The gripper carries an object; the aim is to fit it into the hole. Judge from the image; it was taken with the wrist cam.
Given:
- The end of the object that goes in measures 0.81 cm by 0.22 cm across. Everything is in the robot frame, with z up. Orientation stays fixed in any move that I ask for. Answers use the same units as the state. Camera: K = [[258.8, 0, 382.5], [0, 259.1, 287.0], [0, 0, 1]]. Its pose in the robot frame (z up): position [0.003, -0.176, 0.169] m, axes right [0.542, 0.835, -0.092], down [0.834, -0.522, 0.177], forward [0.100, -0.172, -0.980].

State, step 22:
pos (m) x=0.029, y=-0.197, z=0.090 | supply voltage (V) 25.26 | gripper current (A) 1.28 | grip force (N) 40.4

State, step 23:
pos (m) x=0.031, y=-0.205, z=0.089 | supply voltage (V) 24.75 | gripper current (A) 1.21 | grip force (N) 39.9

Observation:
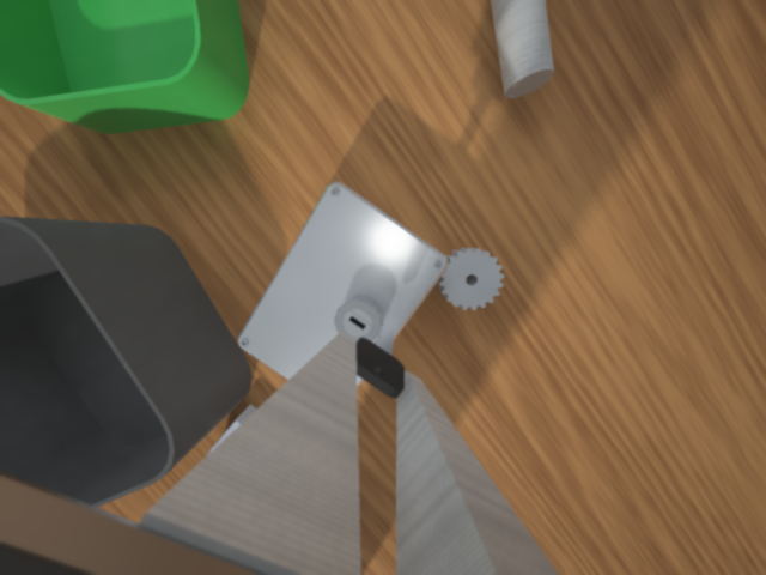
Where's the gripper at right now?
x=0.031, y=-0.205, z=0.089

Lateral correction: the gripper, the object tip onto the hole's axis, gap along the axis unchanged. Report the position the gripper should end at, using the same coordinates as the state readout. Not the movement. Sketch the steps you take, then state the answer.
Now at x=0.031, y=-0.205, z=0.089
Move by x=-0.008, y=-0.012, z=0.000
x: 0.031 - 0.008 = 0.023
y: -0.205 - 0.012 = -0.217
z: 0.089 + 0.000 = 0.089
Answer: x=0.023, y=-0.217, z=0.089

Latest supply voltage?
24.75 V
